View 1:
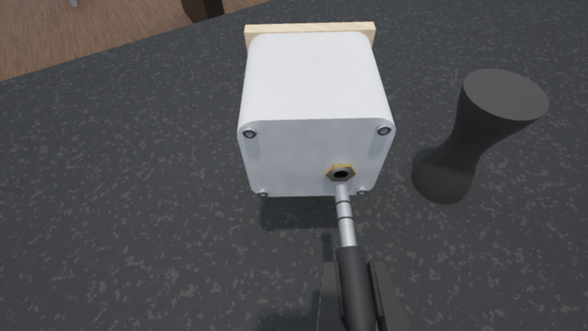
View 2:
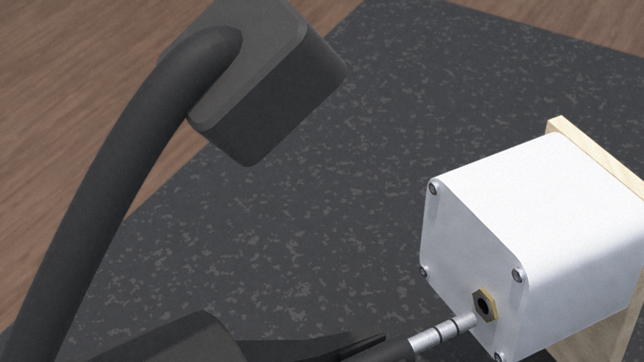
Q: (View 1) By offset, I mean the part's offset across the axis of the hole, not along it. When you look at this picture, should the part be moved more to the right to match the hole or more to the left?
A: right

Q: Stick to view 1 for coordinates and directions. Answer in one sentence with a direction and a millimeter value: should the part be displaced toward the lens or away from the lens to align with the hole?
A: It should be displaced 4 mm toward the lens.

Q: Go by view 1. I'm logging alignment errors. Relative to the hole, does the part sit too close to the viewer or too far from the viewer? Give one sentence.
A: It sits too far from the viewer.
